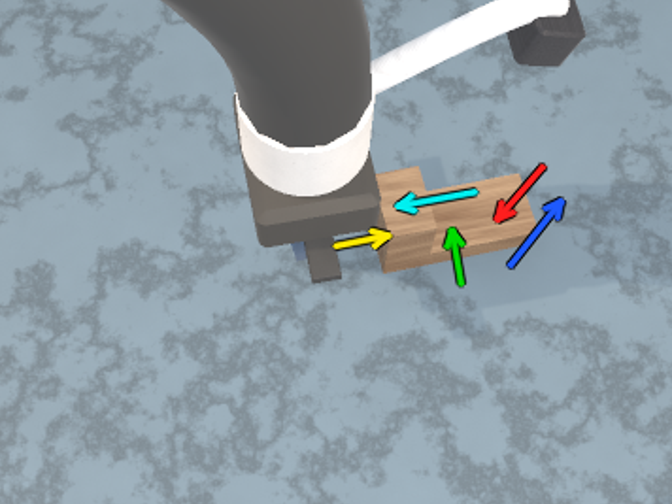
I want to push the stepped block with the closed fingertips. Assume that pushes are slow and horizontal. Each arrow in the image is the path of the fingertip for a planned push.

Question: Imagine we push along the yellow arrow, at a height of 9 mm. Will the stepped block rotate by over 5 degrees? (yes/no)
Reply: no
